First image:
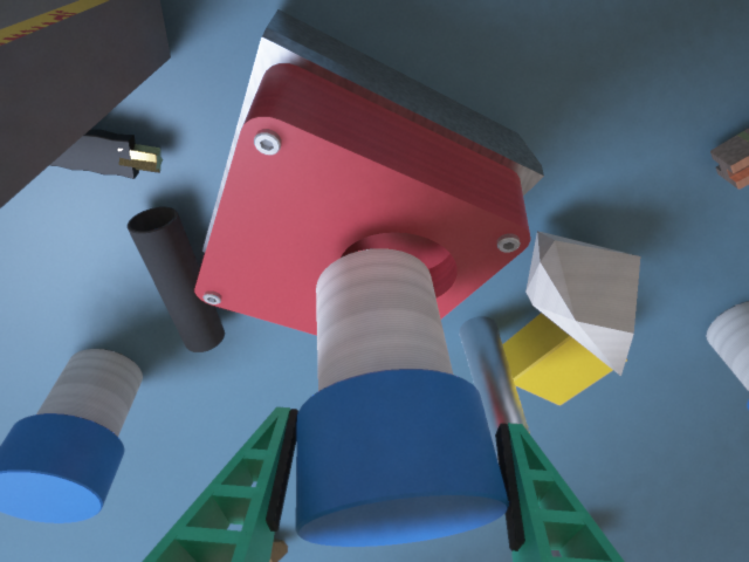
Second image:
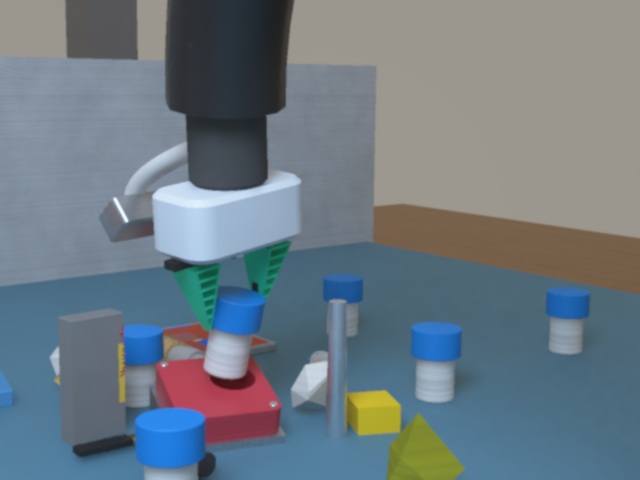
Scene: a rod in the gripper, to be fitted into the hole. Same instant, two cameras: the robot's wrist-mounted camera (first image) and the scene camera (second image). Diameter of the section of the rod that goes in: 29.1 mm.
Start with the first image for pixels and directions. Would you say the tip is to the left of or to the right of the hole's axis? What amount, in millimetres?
5.9 mm left
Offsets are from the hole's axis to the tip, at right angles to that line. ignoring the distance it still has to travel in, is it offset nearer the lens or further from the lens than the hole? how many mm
nearer the lens, 2.5 mm
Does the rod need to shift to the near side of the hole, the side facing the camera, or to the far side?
far
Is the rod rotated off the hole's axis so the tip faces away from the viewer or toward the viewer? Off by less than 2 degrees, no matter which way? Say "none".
Away
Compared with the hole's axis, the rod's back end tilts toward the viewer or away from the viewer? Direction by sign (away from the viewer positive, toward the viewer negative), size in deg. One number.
-2.8
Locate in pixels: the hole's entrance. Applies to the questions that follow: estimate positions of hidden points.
x=397, y=273
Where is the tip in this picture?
x=373, y=284
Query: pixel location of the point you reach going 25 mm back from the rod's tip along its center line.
x=384, y=372
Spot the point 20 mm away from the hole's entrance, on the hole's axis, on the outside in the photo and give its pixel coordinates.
x=393, y=338
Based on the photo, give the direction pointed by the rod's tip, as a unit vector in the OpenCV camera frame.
[-0.10, -0.77, 0.63]
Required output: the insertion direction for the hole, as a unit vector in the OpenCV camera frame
[0.07, -0.80, 0.60]
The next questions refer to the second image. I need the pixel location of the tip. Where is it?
x=224, y=371
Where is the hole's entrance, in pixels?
x=232, y=377
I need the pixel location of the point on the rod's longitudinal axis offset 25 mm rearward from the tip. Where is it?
x=230, y=337
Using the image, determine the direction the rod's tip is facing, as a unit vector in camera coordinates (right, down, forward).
[-0.19, 0.95, 0.24]
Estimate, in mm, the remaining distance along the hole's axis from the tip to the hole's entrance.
6.1 mm
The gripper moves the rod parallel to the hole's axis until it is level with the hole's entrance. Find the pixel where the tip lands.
x=223, y=378
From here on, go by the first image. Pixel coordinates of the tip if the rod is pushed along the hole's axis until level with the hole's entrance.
x=375, y=265
